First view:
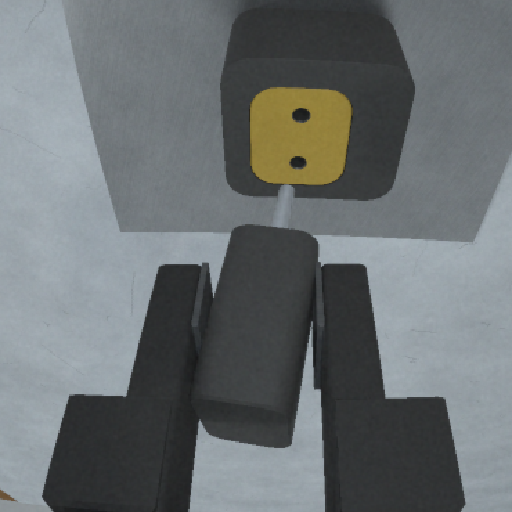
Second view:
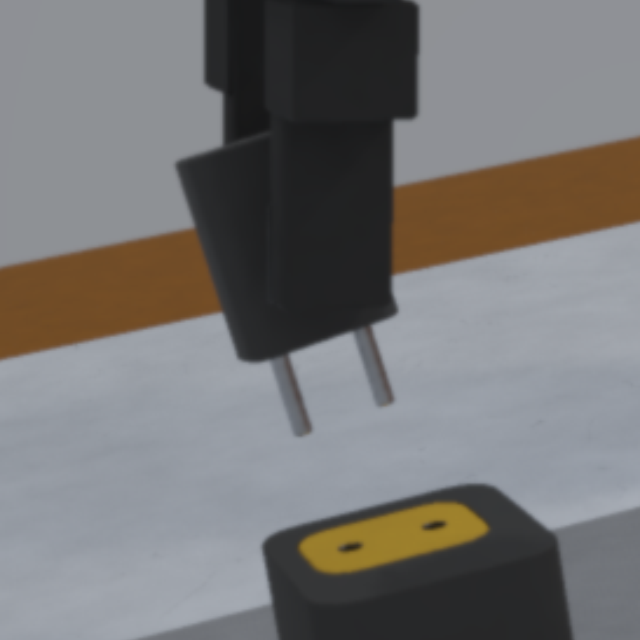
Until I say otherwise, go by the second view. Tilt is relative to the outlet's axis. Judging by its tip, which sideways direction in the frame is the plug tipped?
Right

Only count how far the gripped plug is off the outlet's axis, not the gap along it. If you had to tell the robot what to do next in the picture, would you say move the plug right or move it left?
I'd say move it right.

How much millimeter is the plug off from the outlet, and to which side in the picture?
6 mm to the left

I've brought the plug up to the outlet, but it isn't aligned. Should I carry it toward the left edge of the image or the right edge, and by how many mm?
The right edge, 6 mm

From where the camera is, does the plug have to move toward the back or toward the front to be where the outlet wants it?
front

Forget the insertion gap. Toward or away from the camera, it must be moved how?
Toward the camera

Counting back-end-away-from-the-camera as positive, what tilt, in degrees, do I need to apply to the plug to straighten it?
-7.4 degrees

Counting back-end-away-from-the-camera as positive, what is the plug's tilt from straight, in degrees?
7.4 degrees

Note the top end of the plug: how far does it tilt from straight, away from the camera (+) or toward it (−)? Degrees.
7.4°
